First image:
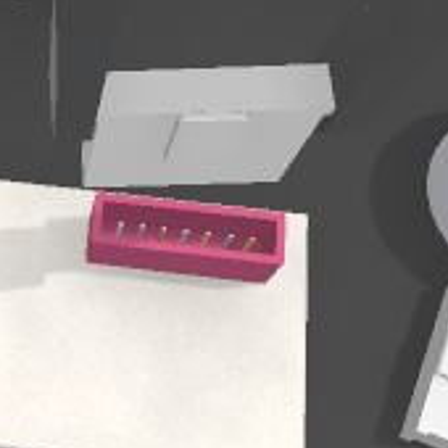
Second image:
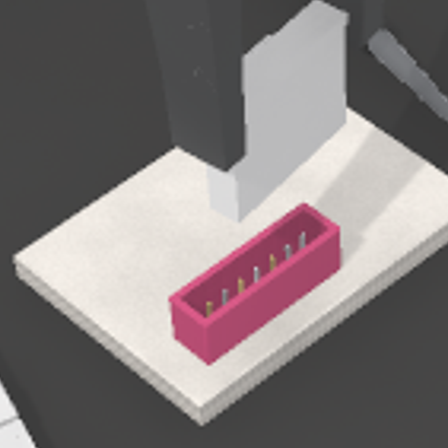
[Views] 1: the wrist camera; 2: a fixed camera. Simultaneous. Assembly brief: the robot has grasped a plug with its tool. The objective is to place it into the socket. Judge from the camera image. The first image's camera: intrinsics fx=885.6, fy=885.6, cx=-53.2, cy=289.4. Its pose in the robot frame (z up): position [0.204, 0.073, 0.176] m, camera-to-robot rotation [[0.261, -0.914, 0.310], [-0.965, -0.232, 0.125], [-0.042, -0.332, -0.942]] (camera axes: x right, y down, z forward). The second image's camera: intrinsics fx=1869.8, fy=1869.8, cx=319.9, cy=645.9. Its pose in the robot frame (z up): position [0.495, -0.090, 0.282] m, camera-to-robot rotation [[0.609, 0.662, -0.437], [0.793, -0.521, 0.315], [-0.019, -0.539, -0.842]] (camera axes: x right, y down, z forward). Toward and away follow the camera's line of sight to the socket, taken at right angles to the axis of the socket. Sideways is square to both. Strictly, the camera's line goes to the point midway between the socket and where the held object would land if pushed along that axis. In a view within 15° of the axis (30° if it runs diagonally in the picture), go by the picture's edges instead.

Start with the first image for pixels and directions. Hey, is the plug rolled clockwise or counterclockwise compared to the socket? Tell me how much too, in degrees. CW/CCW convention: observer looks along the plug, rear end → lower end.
Counterclockwise, 9°
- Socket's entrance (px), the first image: [188, 227]
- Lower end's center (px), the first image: [178, 167]
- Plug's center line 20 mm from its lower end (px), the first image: [204, 106]
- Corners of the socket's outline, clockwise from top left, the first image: [103, 200], [276, 220], [275, 255], [100, 235]
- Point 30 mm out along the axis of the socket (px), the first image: [228, 153]
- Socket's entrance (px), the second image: [255, 262]
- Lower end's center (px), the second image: [279, 166]
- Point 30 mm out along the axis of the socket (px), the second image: [247, 144]
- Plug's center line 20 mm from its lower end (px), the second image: [274, 79]
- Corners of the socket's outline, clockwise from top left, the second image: [179, 298], [304, 209], [330, 228], [205, 318]
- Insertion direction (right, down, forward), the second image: [0.02, 0.54, 0.84]
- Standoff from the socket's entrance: 21.2 mm
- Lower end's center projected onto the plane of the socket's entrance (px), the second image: [283, 249]
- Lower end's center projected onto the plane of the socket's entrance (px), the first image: [155, 218]

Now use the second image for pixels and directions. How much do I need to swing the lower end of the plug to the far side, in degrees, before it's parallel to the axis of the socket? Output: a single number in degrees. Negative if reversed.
+1
